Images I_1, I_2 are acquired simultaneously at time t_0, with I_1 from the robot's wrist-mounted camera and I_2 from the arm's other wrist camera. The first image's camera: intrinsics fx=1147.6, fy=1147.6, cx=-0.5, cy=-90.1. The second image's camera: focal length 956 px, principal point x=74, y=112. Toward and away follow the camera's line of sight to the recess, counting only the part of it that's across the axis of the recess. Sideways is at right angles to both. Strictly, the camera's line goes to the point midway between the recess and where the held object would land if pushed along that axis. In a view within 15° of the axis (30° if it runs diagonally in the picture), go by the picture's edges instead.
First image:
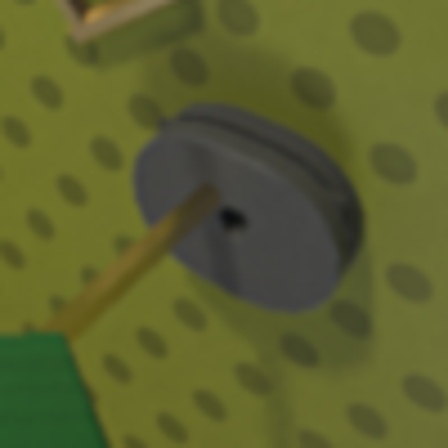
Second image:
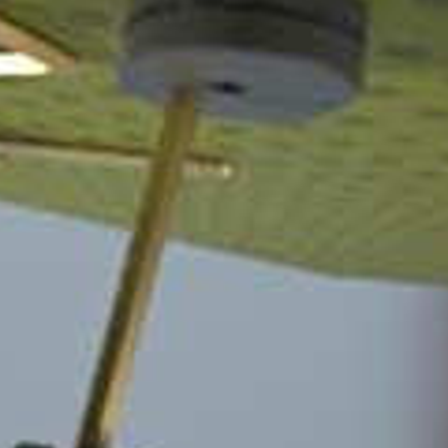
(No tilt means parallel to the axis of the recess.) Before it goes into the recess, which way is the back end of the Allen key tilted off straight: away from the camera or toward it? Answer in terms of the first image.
The back end is tilted 6° toward the camera.
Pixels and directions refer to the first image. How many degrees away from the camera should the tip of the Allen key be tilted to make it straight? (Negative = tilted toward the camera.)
-6°
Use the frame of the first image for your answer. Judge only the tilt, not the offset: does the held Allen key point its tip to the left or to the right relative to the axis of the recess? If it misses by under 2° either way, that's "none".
right
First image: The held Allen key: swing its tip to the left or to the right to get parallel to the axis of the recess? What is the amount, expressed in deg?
4° left
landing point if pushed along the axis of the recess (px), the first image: x=211, y=193
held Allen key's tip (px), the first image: x=210, y=194
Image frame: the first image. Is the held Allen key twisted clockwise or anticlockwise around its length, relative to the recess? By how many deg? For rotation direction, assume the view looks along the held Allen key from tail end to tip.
Unclear from this view: somewhere between 22° clockwise and 10° anticlockwise. I'd look again from closer, or from another side.
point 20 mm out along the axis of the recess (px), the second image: x=200, y=280
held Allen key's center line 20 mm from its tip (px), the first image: x=123, y=274
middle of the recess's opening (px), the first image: x=232, y=222
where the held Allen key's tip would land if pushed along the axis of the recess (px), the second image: x=187, y=88
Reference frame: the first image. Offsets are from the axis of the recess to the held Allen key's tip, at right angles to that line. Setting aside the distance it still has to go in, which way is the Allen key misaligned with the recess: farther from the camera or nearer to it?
Nearer
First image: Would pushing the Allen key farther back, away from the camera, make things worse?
No
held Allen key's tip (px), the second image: x=187, y=92
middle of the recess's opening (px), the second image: x=224, y=87
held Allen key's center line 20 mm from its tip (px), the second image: x=138, y=274
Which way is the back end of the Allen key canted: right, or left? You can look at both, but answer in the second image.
It's canted left.
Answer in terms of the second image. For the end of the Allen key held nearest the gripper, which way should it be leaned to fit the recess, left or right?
right
